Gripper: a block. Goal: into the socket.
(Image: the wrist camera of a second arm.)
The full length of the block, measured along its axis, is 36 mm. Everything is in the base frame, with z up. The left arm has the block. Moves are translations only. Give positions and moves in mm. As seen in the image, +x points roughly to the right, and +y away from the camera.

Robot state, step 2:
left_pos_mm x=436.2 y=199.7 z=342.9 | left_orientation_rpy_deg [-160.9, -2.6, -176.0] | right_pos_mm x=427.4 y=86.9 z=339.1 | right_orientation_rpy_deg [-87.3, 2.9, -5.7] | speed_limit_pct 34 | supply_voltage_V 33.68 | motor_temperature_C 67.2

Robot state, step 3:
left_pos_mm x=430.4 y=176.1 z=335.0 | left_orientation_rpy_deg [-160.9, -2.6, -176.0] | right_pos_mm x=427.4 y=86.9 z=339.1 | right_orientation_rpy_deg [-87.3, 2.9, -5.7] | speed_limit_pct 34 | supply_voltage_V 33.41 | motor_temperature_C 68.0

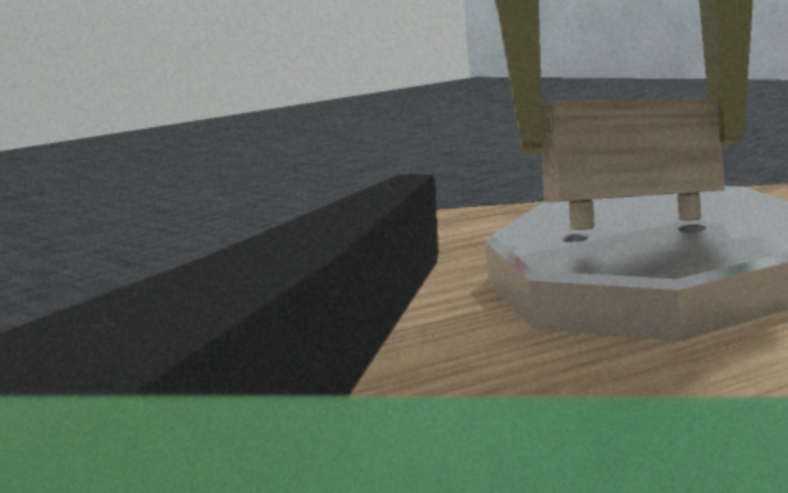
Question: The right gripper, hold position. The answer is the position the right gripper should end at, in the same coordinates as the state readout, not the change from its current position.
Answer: x=427.4 y=86.9 z=339.1
